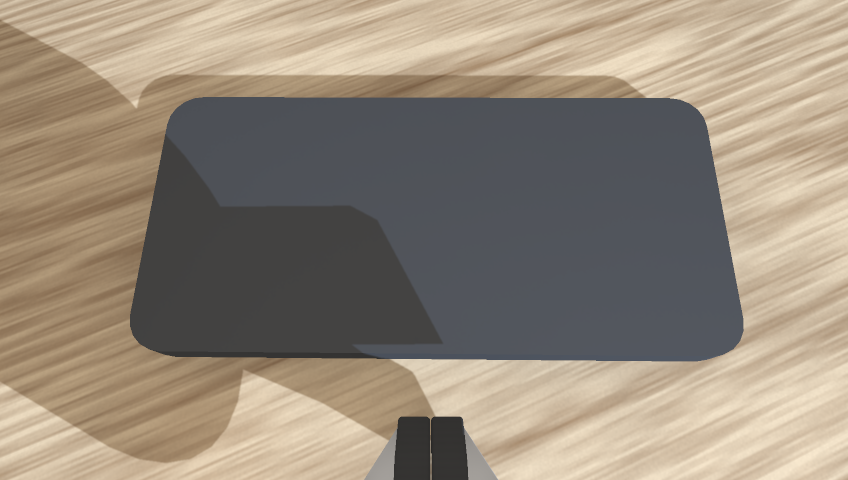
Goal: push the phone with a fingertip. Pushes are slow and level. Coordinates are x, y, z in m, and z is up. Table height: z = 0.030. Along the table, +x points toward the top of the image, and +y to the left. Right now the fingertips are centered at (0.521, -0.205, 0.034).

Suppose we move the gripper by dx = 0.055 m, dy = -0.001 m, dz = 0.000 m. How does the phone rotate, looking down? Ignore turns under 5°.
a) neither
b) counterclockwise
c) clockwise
a

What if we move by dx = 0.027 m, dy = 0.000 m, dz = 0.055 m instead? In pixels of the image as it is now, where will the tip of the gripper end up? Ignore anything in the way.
(429, 240)
